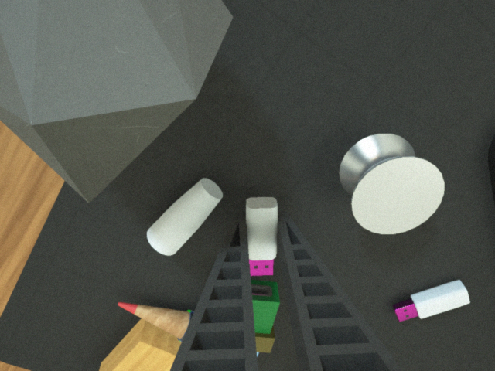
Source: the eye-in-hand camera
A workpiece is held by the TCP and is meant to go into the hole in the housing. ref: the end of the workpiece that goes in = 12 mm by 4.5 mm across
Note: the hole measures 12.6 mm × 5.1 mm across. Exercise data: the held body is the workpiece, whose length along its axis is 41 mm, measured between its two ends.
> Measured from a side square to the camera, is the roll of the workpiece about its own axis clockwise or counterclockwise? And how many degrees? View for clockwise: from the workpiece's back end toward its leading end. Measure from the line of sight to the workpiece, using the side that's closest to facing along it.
5° counterclockwise
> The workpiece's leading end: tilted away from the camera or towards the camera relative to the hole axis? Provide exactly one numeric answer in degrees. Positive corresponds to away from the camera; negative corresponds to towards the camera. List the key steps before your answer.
Leading end at (260, 272)
30 mm back along its center line: (261, 223)
If it were straight, that would be at (273, 225)
The difference has a component of 0.2 px away from the camera
At about 1.25 px/mm, that's 0.2 / 1.25 = 0.2 mm
Its back end leans asin(0.2 / 30) = 0° that way
Answer: 0
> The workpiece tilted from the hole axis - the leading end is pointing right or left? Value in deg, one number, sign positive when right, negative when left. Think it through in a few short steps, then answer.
Leading end at (260, 272)
30 mm back along its center line: (261, 223)
If it were straight, that would be at (273, 225)
The difference has a component of 12.1 px left
At about 2.15 px/mm, that's 12.1 / 2.15 = 5.6 mm
Its back end leans asin(5.6 / 30) = 11° that way, so its leading end points right
Answer: 11
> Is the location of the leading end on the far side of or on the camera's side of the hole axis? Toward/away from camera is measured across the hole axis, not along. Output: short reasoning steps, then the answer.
Leading end at (260, 272), hole at (258, 290)
Gap along the axis ≈ 8.5 mm
Pushed straight in, it lands at (257, 284)
Its miss has a component of 5.1 px away from the camera
Scale that way ≈ 1.42 px/mm
Offset = 5.1 / 1.42 = 3.6 mm
Answer: Far side
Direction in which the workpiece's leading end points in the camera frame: [0.01, 0.88, 0.48]
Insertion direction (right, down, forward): [-0.18, 0.84, 0.51]
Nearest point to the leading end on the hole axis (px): (261, 278)
